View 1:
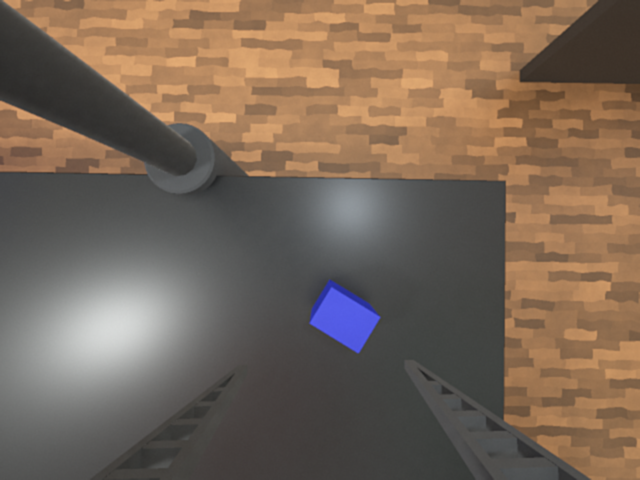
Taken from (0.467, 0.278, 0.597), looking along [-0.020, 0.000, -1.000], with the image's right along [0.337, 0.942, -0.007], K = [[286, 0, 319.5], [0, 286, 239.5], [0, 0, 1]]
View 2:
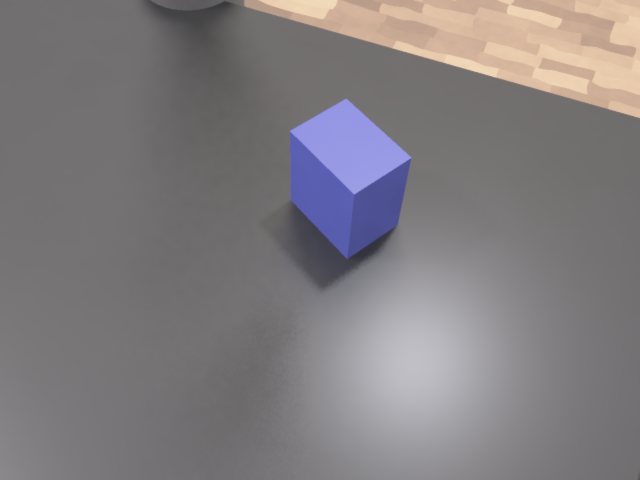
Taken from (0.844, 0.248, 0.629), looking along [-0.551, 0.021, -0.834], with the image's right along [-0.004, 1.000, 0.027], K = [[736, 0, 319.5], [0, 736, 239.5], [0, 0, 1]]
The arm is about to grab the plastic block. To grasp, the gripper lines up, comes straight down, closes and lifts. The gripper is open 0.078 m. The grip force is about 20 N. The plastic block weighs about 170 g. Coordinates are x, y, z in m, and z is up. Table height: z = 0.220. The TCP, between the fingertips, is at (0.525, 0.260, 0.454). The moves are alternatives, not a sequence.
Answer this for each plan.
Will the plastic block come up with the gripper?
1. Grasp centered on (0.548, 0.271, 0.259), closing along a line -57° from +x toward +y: Yes
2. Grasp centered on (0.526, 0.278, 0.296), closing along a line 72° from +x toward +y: No
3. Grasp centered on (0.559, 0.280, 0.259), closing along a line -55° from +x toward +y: Yes
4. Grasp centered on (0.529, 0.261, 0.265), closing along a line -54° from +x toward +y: Yes
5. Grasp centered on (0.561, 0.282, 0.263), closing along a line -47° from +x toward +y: Yes
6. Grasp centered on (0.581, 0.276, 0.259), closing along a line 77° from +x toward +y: No
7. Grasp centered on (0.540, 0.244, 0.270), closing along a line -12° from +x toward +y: No
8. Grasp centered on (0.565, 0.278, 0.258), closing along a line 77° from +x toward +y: No
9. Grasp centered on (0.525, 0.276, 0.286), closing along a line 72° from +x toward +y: No
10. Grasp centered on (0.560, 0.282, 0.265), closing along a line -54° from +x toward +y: Yes
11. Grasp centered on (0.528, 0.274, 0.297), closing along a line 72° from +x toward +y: No
